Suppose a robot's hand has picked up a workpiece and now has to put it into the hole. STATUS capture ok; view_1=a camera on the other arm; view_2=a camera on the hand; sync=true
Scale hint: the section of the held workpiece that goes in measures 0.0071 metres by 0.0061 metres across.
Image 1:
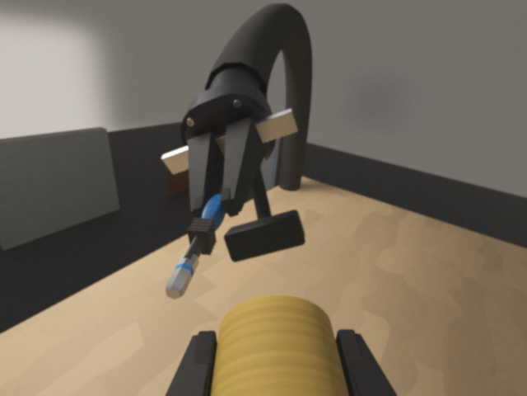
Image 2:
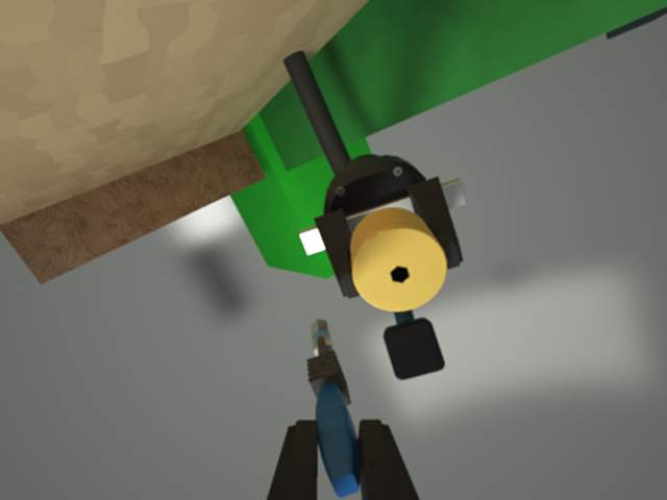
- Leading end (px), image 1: (172, 294)
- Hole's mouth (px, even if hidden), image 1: (274, 328)
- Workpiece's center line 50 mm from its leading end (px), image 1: (214, 213)
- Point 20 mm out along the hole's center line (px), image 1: (272, 281)
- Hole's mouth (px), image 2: (399, 274)
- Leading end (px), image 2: (319, 324)
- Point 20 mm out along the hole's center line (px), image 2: (409, 301)
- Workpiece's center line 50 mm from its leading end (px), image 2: (336, 432)
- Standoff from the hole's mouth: 10 mm
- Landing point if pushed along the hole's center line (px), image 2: (320, 311)
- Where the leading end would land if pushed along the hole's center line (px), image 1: (164, 319)
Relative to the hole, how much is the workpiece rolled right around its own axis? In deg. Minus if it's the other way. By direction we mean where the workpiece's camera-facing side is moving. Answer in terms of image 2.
2
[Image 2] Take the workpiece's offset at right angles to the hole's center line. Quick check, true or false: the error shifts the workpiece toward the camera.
False
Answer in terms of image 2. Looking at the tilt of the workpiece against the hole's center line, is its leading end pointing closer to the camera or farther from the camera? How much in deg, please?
Farther, 2°
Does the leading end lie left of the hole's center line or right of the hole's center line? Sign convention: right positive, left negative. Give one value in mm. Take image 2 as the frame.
-32
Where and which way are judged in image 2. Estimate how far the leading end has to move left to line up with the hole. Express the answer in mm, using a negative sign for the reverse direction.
-32
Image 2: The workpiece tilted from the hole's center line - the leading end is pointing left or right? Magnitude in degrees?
Left, 8°
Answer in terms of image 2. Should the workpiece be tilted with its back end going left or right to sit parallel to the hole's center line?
Left
